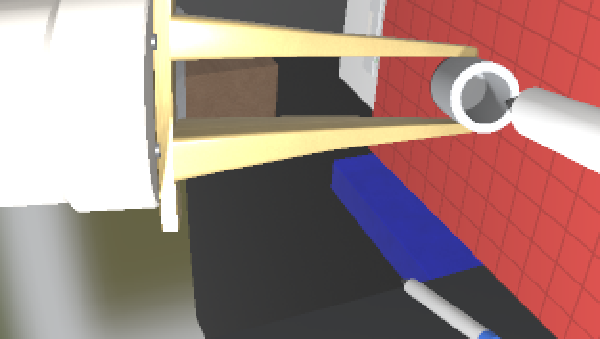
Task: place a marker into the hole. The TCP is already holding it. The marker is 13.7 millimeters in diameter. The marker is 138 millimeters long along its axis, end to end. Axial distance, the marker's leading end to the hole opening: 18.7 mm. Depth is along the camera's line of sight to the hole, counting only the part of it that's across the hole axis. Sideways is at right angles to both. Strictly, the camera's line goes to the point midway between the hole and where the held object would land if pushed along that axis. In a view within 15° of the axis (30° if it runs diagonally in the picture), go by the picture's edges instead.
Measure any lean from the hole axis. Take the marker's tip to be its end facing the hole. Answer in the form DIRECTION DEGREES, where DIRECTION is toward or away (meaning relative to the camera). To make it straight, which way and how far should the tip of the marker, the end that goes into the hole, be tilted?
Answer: away 6
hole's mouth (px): (486, 97)
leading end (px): (507, 101)
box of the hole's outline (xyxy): [460, 71, 511, 123]
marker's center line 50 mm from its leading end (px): (595, 138)
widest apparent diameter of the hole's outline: 52 px
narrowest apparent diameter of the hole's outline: 50 px
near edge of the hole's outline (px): (463, 87)
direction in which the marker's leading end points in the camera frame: [-0.33, -0.34, 0.88]
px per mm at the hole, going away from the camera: 3.0
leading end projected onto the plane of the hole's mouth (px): (488, 93)
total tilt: 6°
